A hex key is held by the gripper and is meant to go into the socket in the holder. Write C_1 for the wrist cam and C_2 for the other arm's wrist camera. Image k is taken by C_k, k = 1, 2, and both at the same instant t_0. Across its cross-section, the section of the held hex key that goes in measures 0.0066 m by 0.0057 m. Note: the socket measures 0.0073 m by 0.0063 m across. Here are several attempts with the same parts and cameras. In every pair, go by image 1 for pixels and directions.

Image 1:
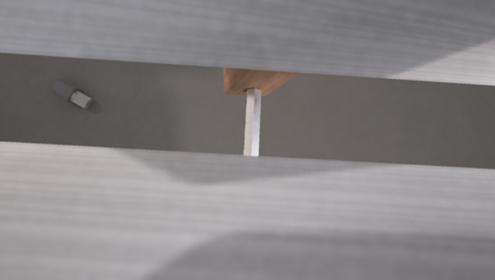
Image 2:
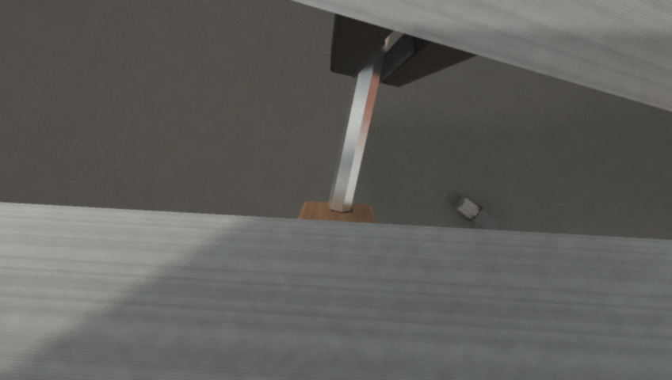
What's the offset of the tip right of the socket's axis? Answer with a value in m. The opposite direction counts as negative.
0.0015

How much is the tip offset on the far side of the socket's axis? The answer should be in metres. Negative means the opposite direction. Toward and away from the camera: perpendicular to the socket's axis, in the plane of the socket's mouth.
-0.0009

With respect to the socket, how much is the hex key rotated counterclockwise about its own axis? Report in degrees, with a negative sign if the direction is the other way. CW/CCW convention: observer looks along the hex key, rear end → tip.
16

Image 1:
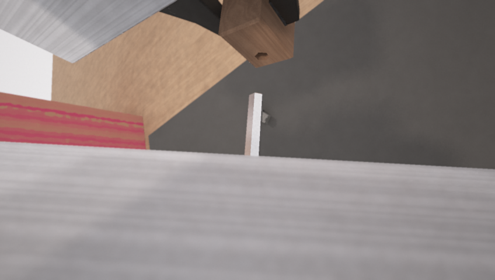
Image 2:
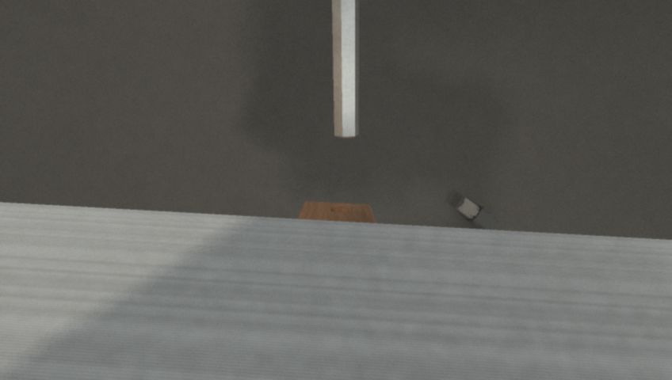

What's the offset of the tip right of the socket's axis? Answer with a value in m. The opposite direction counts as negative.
-0.0012

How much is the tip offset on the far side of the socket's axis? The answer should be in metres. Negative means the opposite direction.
-0.0016

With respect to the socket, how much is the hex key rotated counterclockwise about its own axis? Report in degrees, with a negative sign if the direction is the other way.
-19

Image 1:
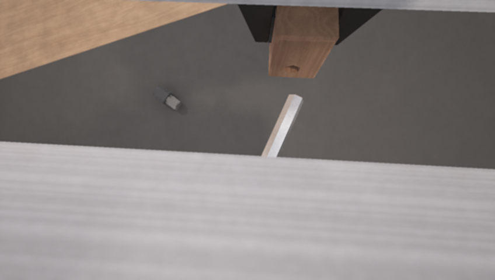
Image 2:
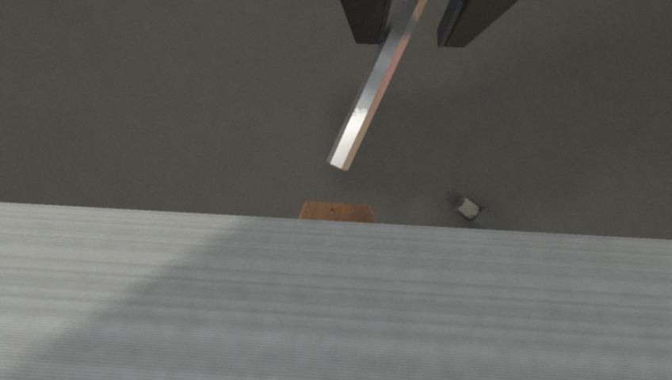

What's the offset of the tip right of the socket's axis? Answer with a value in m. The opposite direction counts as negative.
0.0022

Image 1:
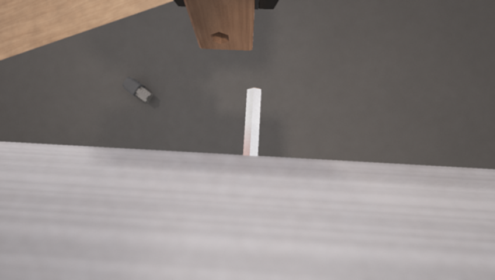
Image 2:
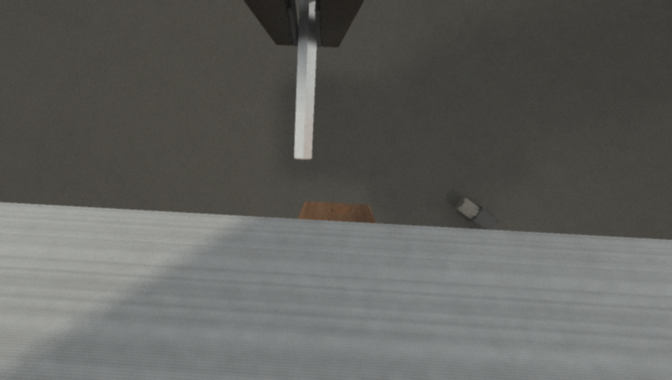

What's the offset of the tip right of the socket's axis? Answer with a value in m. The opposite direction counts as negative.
0.0147

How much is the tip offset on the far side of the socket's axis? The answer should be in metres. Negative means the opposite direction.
0.0171

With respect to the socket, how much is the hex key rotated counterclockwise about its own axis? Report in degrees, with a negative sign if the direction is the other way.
8
